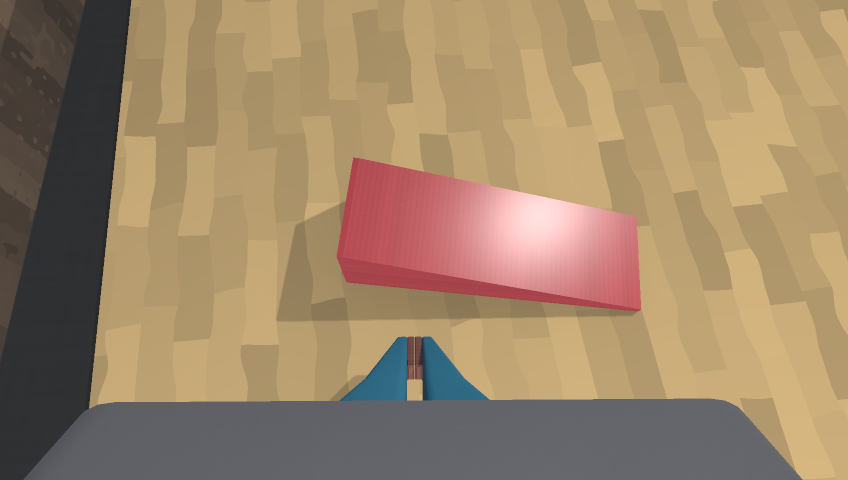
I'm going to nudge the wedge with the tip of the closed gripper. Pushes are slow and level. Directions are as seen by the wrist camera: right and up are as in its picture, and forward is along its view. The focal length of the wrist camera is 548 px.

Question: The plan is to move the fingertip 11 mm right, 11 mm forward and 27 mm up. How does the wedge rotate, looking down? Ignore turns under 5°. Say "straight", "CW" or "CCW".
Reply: straight
